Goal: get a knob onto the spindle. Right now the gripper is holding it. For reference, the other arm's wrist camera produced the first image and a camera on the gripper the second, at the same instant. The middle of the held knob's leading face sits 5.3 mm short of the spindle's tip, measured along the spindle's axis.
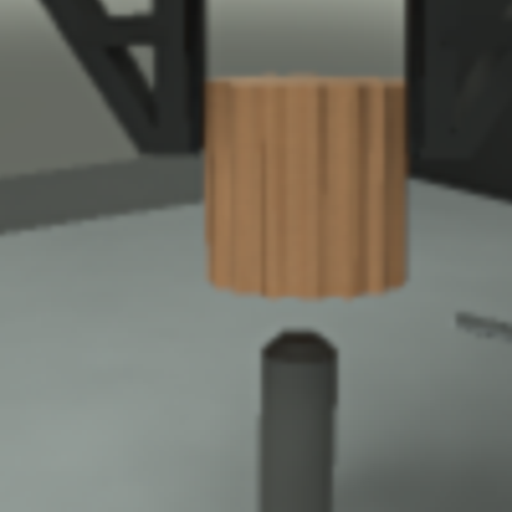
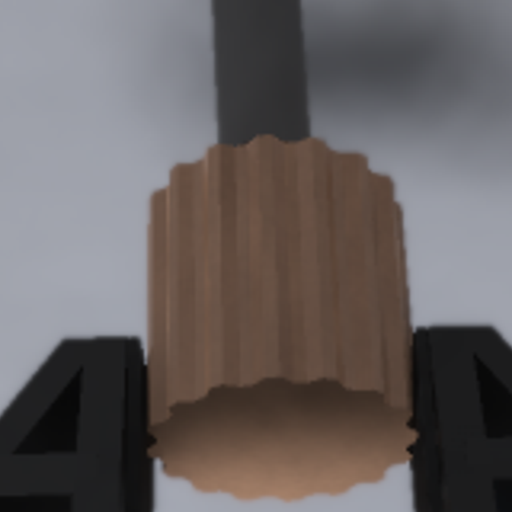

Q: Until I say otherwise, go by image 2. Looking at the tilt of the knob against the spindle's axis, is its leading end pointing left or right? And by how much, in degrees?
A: 1° right
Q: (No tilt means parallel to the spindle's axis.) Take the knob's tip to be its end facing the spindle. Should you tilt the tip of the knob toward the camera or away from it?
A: toward
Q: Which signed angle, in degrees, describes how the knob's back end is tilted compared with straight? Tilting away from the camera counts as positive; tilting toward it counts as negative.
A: -3°
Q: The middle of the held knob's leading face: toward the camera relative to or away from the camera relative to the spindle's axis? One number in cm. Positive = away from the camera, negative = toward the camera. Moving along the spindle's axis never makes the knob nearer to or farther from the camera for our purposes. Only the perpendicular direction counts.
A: -0.32
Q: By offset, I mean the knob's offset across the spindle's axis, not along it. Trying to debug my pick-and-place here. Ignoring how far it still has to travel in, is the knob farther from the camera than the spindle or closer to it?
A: Closer
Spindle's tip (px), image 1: (300, 335)
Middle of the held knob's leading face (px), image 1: (306, 278)
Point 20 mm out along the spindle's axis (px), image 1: (305, 144)
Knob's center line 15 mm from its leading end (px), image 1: (306, 136)
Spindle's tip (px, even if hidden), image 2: (267, 184)
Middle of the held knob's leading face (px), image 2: (275, 216)
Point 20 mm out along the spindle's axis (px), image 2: (280, 396)
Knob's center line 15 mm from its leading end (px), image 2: (280, 376)
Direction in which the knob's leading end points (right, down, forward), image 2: [-0.04, -0.90, 0.44]
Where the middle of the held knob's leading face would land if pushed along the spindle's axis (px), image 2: (271, 162)
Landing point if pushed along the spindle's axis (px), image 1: (304, 326)
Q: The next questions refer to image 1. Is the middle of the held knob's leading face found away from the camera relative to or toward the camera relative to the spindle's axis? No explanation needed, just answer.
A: Away
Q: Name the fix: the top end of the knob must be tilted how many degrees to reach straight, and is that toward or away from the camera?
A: 3 degrees toward the camera
